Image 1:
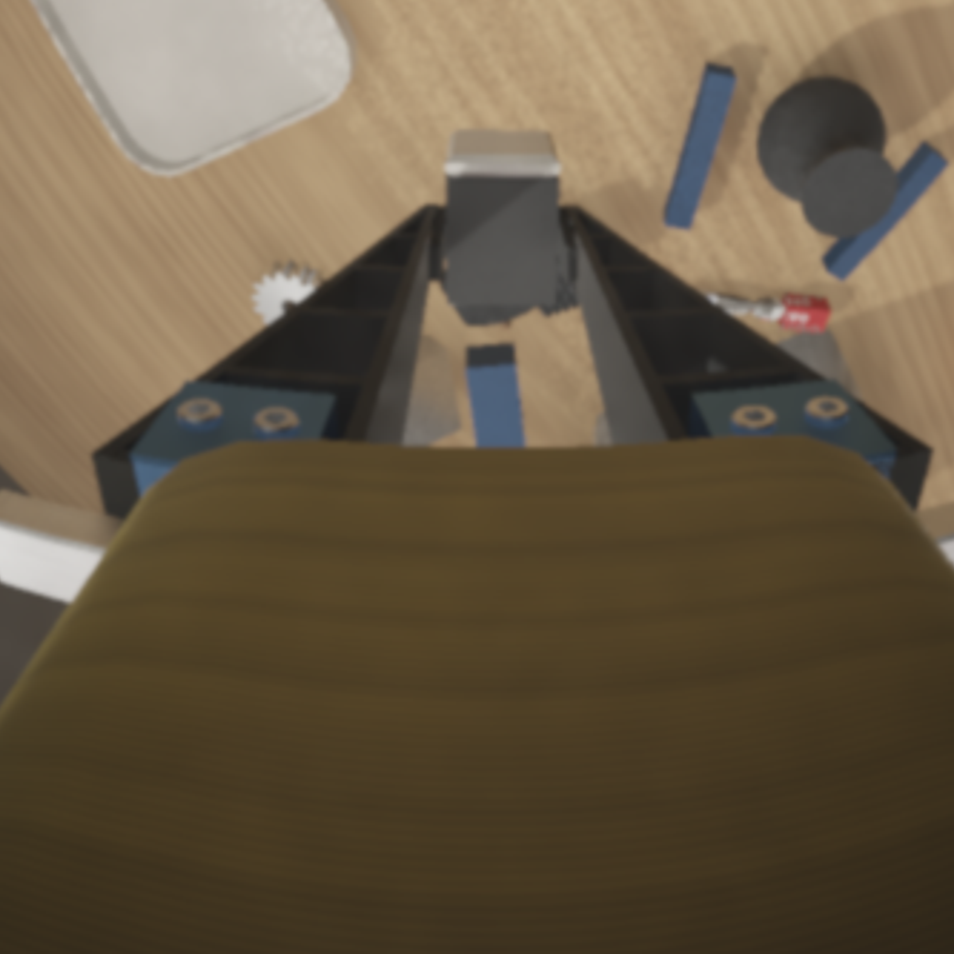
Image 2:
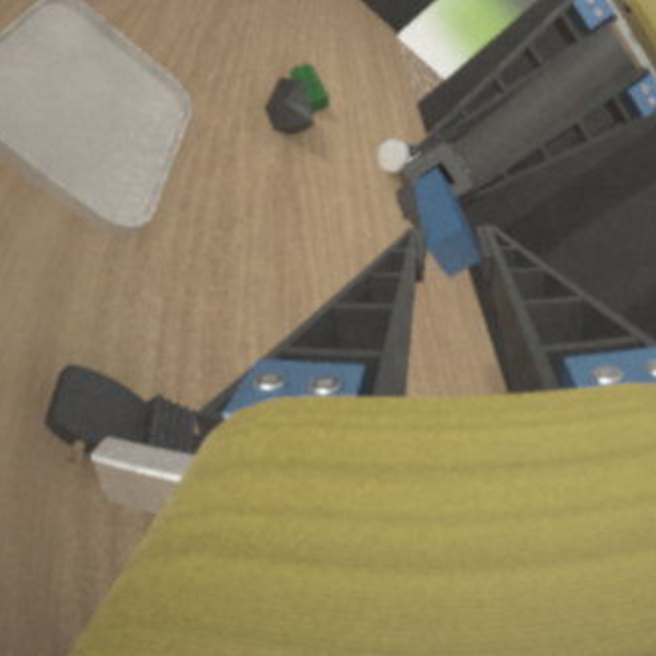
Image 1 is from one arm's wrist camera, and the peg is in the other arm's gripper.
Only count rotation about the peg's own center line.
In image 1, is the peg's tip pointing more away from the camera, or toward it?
Toward
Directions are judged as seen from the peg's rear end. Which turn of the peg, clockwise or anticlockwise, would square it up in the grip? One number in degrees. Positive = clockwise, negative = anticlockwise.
31
